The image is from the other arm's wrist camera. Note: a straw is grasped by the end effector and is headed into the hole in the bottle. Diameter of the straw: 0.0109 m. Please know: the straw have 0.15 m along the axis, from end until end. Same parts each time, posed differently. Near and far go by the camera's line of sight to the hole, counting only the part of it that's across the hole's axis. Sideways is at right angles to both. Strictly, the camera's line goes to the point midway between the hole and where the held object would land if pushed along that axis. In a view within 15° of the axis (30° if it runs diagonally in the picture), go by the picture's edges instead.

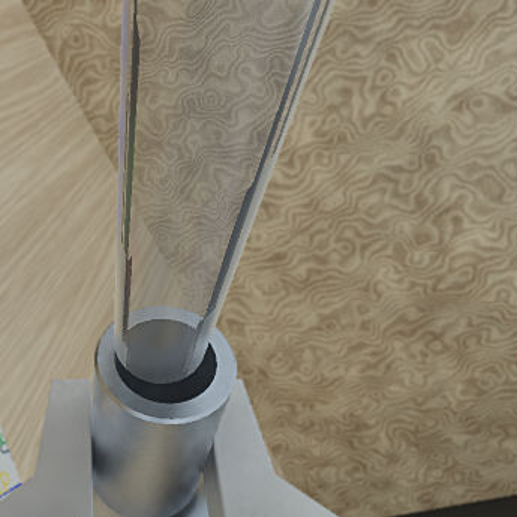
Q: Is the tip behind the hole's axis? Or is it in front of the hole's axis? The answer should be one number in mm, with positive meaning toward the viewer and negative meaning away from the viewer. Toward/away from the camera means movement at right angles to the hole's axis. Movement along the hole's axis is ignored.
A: -1
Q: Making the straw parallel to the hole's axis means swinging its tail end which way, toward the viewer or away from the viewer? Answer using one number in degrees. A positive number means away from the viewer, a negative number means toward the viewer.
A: +12.9
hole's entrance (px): (165, 359)
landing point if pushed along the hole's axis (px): (158, 349)

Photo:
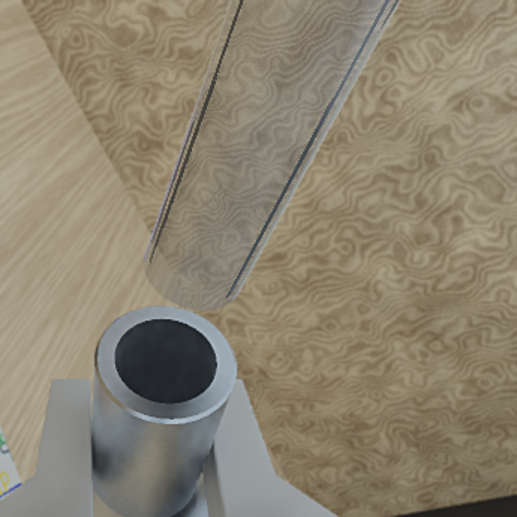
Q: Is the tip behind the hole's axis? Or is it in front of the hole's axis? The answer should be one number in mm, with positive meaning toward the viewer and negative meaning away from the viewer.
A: -4
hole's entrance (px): (165, 359)
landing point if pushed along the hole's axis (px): (178, 335)

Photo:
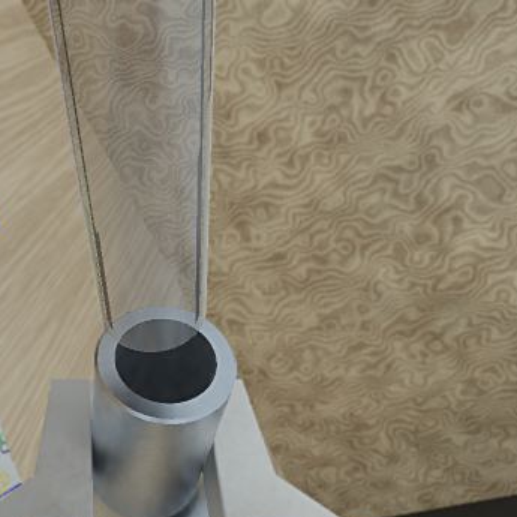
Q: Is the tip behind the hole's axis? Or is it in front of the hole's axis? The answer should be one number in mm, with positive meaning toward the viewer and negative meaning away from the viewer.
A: +2
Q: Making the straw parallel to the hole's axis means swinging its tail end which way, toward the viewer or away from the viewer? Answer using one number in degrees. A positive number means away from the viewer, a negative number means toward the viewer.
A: -0.1
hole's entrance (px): (165, 359)
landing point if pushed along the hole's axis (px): (143, 370)

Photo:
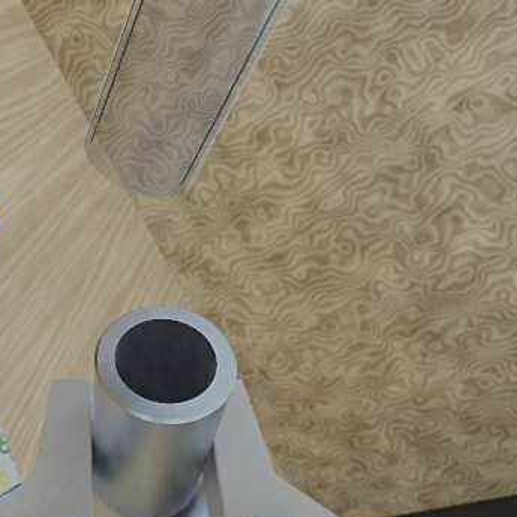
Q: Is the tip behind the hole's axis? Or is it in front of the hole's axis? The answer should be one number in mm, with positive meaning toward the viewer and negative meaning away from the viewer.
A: -5
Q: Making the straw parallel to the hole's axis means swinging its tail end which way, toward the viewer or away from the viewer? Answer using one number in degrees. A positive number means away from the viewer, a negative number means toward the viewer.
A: -3.7
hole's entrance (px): (165, 359)
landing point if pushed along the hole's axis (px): (123, 319)

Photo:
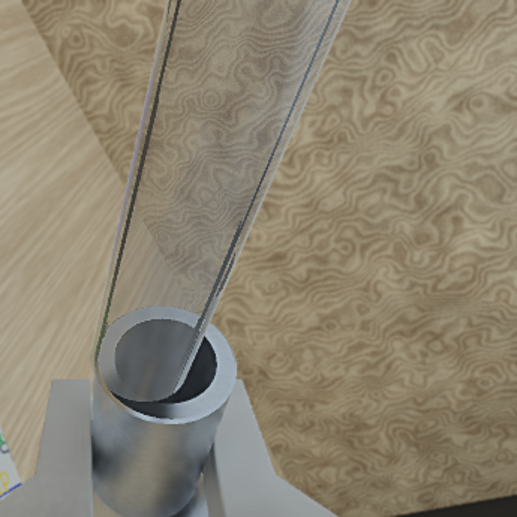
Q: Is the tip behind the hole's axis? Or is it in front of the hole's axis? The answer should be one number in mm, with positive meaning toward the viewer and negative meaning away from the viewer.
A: +4
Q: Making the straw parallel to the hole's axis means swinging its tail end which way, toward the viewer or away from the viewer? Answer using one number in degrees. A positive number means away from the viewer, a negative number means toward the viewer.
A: -3.0
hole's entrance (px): (165, 359)
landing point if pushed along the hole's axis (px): (135, 384)

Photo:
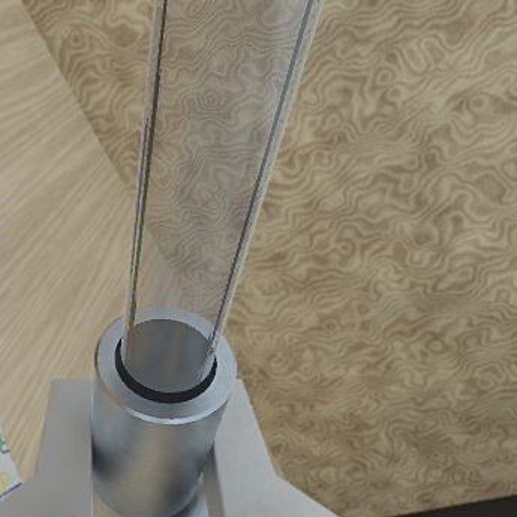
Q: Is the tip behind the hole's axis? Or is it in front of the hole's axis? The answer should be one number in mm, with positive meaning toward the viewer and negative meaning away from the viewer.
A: 0
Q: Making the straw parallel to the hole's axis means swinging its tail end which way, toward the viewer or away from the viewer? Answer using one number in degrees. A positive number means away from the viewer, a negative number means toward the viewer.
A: 0.0
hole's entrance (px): (165, 359)
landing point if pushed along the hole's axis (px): (165, 359)

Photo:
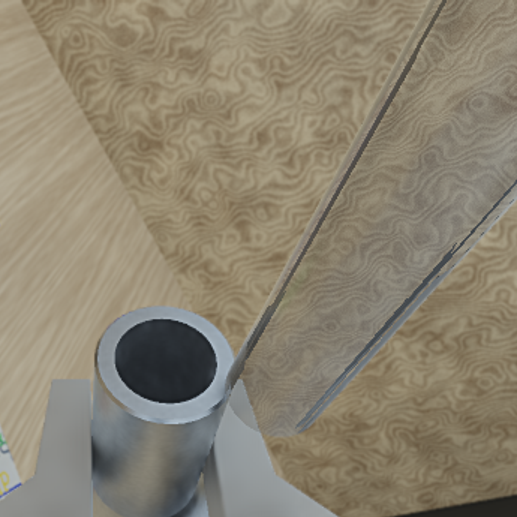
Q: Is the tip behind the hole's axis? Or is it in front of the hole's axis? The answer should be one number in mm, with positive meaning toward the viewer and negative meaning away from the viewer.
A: 0
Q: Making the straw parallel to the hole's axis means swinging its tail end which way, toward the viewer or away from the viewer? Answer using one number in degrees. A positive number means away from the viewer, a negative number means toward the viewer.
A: +3.8
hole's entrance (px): (165, 359)
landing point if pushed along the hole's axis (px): (270, 396)

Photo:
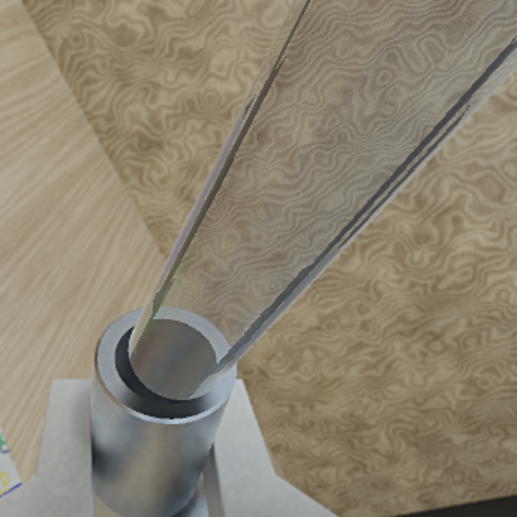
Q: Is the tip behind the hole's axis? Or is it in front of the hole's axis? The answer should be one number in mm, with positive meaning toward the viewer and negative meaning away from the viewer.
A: +3
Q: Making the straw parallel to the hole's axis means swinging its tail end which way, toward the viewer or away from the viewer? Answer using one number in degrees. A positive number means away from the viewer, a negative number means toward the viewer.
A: +10.7
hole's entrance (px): (165, 359)
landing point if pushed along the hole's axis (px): (171, 378)
